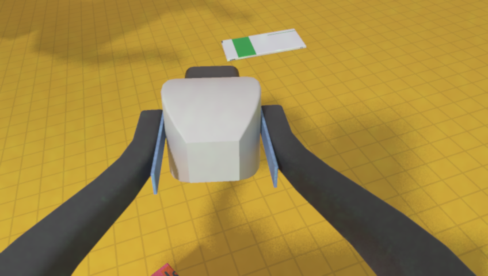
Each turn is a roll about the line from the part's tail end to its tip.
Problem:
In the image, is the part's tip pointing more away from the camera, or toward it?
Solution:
away
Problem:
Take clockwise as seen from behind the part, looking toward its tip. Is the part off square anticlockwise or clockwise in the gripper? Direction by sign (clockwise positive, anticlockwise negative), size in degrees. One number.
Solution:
0
